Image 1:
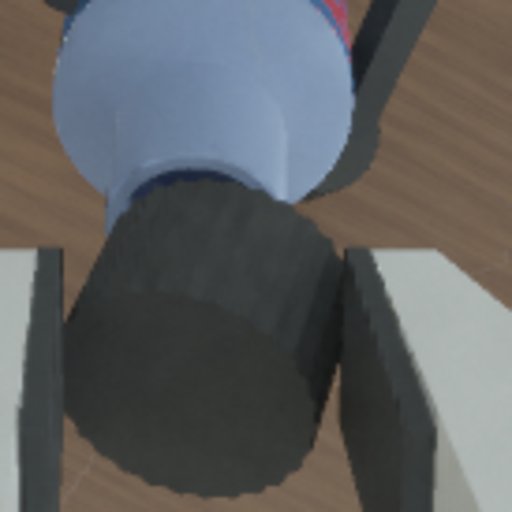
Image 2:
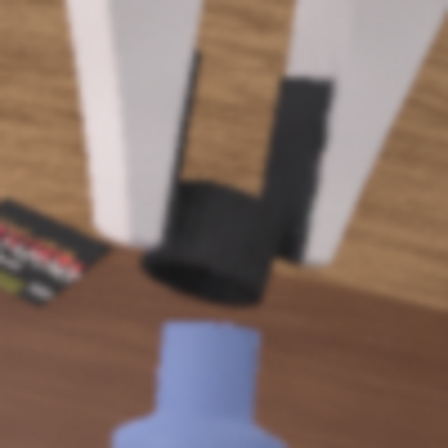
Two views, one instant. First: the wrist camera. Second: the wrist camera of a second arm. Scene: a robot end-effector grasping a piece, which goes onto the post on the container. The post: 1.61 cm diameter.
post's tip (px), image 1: [194, 228]
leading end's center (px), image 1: [228, 282]
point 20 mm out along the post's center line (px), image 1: [185, 384]
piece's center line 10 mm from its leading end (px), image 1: [196, 360]
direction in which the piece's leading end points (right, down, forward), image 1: [0.30, -0.51, 0.80]
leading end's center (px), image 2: [200, 283]
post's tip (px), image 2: [212, 329]
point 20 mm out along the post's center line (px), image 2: [223, 213]
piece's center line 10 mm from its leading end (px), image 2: [217, 229]
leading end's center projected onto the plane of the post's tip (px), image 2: [196, 326]
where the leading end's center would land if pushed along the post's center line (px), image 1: [229, 229]

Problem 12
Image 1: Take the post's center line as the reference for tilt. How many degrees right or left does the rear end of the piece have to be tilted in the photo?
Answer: 14° right.

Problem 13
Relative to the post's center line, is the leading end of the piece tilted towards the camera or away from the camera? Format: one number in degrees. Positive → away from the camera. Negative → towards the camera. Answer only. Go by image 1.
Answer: -1
